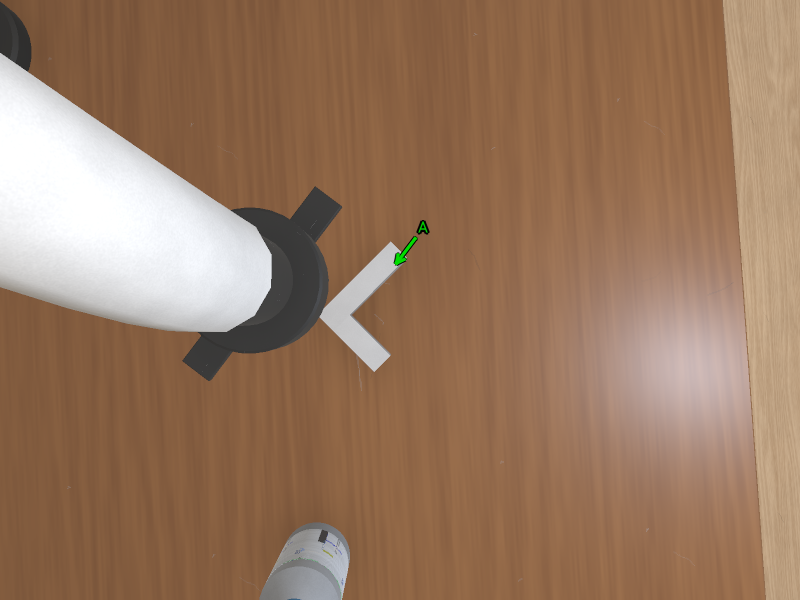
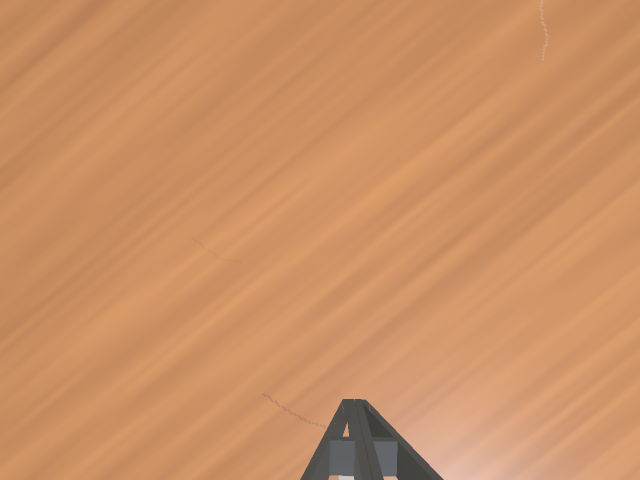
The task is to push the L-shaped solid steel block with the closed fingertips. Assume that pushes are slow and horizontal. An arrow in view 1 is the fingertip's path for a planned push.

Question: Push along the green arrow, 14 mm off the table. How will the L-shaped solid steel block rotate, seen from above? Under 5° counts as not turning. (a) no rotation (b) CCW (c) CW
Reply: a

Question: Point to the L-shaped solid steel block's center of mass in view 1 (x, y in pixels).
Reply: [362, 306]
